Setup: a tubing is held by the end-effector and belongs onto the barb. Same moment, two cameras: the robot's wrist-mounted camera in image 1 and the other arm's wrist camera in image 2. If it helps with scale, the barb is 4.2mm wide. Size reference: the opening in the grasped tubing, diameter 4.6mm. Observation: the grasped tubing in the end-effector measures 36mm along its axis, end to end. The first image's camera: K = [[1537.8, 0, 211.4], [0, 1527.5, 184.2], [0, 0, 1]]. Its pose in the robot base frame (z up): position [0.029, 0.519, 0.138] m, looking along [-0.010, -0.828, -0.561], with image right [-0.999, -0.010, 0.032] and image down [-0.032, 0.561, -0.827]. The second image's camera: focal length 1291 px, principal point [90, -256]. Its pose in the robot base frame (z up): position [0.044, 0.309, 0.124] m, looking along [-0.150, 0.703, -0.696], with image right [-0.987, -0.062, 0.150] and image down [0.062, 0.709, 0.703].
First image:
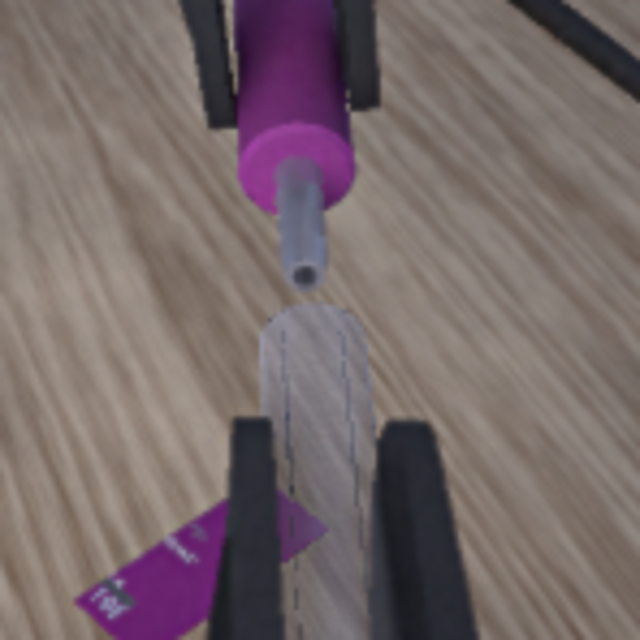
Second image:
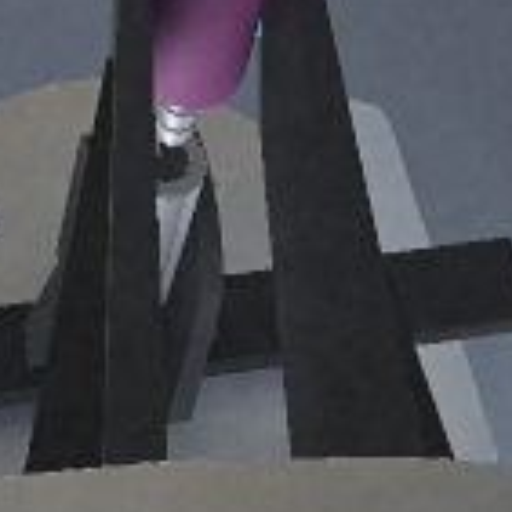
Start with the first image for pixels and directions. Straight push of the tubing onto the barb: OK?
Yes. It's lined up and straight, so guide it straight on.
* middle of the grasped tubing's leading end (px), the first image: [312, 339]
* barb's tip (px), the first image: [305, 276]
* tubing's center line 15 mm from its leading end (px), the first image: [324, 494]
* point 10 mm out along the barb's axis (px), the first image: [313, 364]
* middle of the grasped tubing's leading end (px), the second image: [167, 160]
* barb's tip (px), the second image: [173, 129]
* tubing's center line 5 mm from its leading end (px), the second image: [162, 180]
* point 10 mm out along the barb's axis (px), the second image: [163, 174]
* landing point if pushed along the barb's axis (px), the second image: [174, 127]
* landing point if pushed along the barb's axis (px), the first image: [307, 278]
